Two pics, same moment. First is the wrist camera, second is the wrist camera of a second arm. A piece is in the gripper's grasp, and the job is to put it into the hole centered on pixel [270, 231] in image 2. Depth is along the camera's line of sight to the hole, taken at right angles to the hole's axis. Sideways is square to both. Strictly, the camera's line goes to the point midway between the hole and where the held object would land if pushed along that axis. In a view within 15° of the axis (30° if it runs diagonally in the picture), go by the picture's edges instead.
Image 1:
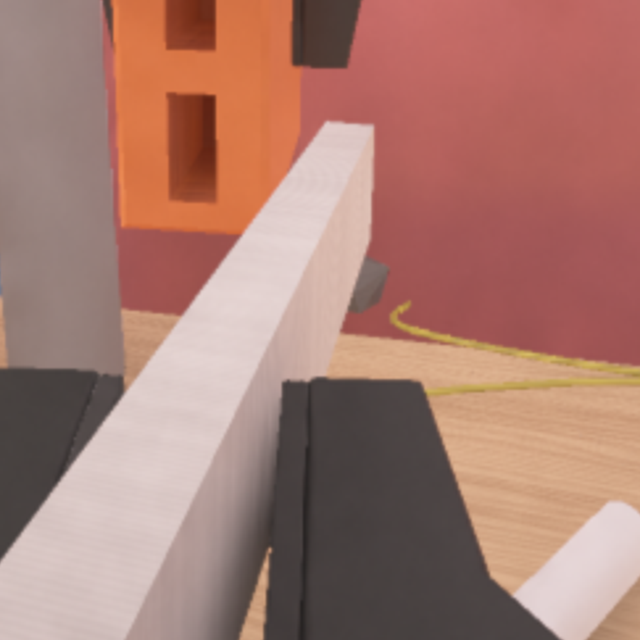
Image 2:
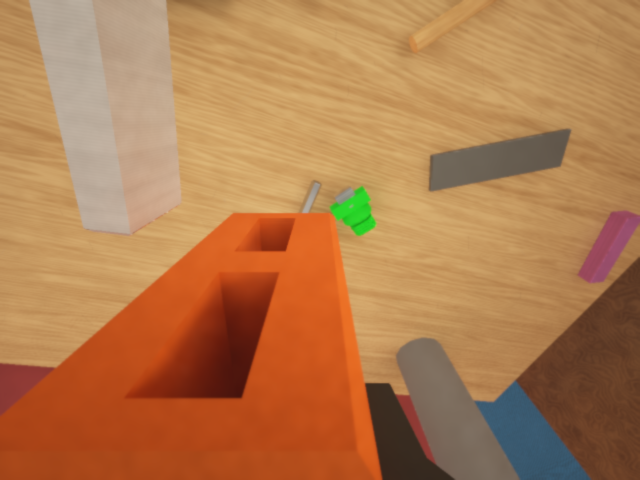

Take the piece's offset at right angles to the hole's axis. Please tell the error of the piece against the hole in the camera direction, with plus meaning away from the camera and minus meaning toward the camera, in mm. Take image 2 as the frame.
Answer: +10 mm
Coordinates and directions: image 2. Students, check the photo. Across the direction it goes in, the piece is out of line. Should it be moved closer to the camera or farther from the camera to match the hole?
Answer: Closer
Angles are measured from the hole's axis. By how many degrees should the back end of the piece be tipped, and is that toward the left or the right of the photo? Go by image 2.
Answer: 5°, toward the left.
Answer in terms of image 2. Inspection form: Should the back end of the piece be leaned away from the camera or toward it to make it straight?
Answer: The back end should be leaned 6° away from the camera.
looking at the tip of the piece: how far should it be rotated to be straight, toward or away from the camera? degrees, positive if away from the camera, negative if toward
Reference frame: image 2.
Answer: -6°
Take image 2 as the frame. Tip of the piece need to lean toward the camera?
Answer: Yes
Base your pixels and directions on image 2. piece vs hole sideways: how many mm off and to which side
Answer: 18 mm, left
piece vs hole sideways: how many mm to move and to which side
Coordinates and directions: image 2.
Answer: 18 mm, right
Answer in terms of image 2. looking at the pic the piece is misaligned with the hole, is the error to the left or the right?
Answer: to the left
